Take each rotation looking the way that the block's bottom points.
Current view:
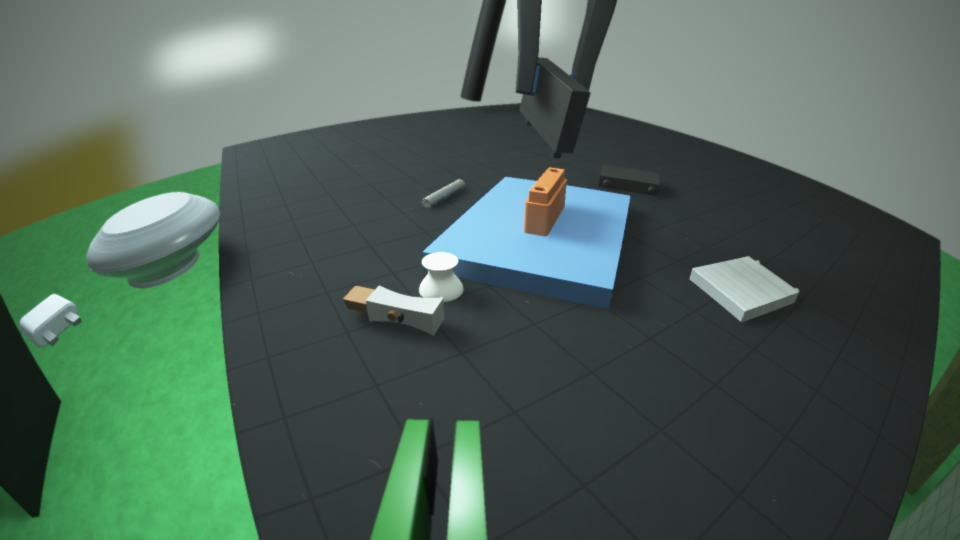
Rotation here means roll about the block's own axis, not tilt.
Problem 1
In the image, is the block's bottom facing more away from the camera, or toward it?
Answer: away

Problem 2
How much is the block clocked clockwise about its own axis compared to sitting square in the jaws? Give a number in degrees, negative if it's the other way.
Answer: -22.3
